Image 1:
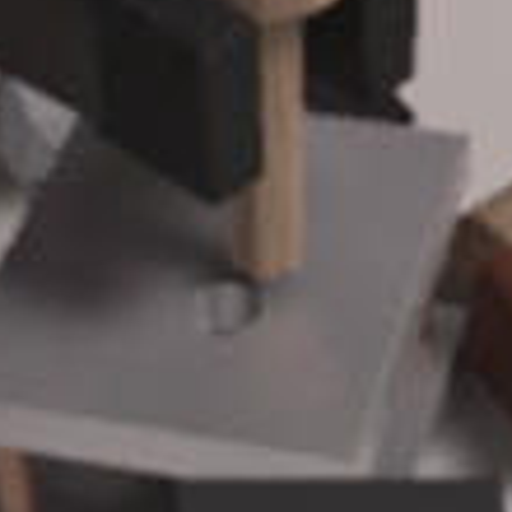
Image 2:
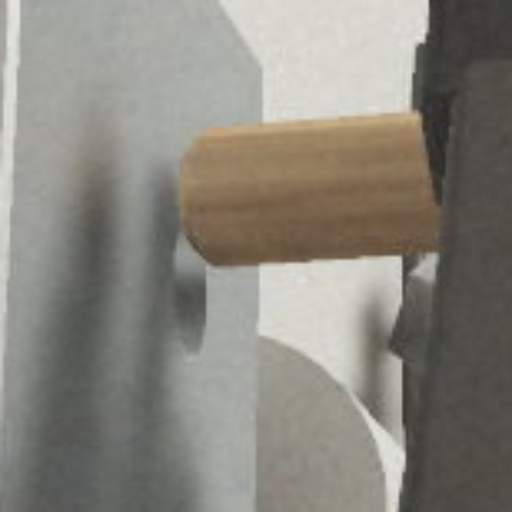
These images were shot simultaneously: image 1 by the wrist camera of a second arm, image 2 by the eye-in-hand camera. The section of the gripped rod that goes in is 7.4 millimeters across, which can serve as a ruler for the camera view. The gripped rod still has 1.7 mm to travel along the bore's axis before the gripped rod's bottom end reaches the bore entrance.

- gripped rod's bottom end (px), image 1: [267, 263]
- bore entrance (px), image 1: [222, 309]
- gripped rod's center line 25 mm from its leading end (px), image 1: [262, 47]
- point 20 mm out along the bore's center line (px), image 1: [211, 155]
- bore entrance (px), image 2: [190, 286]
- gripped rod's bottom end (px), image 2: [198, 198]
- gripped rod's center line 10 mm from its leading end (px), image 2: [380, 185]
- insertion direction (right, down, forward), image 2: [-1.00, 0.05, 0.06]
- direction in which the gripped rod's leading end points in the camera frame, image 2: [-0.97, 0.08, 0.21]
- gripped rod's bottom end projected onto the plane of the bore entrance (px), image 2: [166, 200]
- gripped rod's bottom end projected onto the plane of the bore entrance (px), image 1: [268, 275]
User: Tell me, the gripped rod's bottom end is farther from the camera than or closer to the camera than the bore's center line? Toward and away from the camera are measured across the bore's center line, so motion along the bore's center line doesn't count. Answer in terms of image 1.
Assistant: farther
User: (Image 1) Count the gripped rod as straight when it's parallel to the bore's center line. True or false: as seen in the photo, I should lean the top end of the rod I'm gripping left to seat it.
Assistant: True
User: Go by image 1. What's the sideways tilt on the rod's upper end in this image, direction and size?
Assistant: Right, 2.0°
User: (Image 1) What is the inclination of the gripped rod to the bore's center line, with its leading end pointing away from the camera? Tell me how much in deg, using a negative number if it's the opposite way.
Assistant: -8.4
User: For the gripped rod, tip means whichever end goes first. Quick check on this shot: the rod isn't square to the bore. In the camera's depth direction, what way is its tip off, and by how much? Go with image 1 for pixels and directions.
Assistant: Toward the camera, 8.4°
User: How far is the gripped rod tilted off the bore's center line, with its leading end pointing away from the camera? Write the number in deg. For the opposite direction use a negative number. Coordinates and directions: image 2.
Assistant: 8.5
